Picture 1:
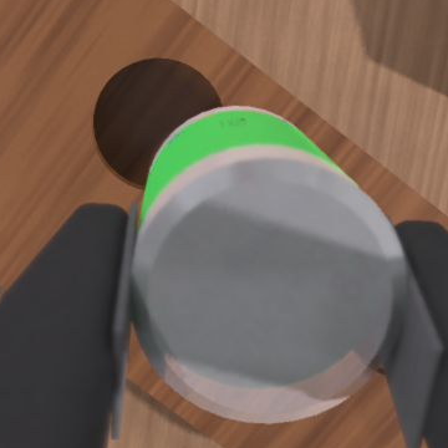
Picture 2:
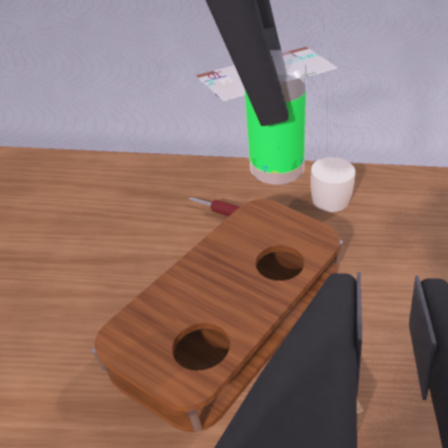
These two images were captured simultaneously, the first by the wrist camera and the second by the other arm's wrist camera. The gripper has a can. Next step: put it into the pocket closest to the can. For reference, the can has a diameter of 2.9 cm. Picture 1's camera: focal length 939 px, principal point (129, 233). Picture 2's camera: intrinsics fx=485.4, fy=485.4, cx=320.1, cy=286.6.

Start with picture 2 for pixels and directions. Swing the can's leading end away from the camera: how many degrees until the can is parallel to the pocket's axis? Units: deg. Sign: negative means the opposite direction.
0.0
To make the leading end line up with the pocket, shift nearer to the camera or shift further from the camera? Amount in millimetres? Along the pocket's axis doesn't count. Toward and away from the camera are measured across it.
Further, 14.3 mm
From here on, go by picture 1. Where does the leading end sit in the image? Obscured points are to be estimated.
(234, 193)
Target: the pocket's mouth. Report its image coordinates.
(158, 126)
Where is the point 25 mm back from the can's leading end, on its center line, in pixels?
(245, 227)
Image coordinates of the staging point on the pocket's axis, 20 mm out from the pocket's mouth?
(156, 136)
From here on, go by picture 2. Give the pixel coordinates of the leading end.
(277, 170)
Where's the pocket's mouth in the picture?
(279, 262)
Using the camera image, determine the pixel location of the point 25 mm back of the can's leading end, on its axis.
(276, 129)
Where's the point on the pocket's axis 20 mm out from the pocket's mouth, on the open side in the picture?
(279, 241)
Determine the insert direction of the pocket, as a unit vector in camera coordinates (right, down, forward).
[-0.05, 0.65, 0.76]
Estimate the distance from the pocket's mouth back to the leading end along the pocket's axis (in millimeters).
87.0 mm
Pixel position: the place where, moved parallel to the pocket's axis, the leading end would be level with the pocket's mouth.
(279, 277)
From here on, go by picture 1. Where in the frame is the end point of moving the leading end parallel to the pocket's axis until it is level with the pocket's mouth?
(214, 129)
